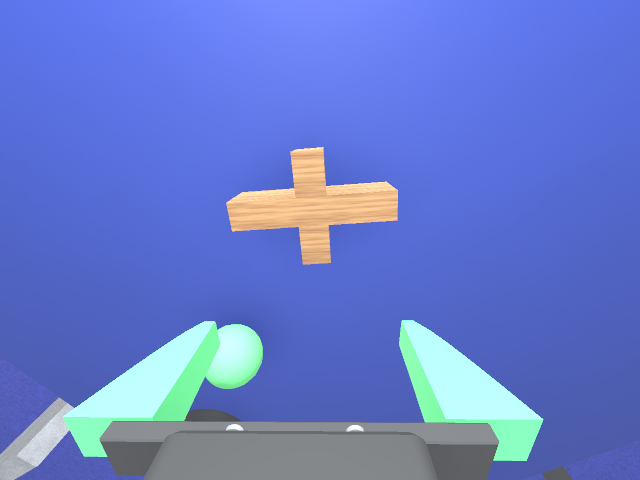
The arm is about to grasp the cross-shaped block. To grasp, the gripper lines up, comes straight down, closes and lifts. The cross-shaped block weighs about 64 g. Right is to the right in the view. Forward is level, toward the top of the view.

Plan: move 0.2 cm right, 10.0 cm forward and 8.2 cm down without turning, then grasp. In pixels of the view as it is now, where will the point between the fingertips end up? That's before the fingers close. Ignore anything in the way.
(316, 118)

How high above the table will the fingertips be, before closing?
1.1 cm

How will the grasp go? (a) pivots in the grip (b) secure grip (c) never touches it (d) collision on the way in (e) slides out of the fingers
c
